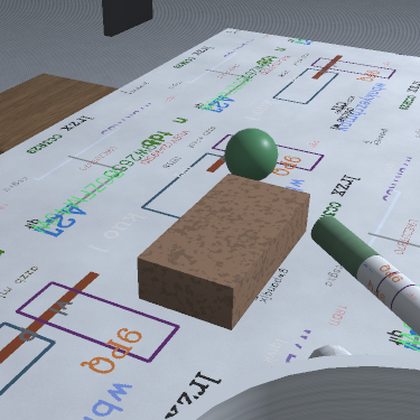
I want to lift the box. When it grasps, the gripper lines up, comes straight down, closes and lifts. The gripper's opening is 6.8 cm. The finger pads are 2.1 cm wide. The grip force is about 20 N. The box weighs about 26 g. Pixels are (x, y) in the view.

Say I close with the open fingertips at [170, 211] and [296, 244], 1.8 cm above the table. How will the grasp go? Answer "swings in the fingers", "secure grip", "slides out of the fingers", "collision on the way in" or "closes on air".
secure grip
